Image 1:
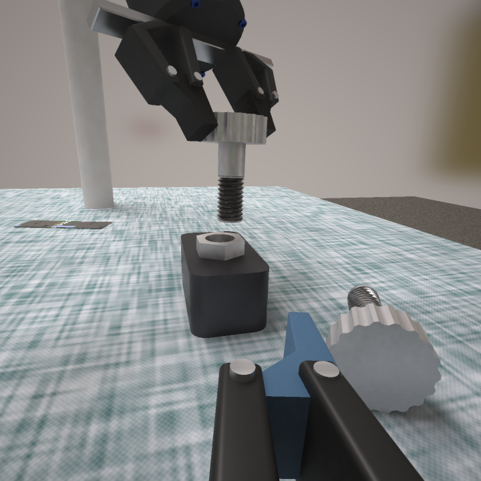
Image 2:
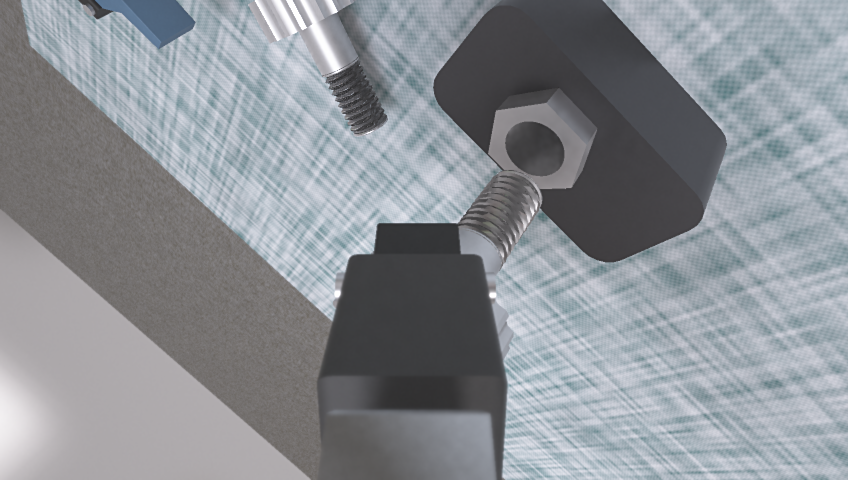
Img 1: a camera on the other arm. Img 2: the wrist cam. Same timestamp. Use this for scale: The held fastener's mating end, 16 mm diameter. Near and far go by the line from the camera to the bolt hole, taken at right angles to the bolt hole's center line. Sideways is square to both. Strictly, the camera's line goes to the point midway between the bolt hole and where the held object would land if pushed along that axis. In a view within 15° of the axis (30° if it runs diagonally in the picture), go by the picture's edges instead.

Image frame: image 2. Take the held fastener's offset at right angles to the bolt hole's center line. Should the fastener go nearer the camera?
Yes
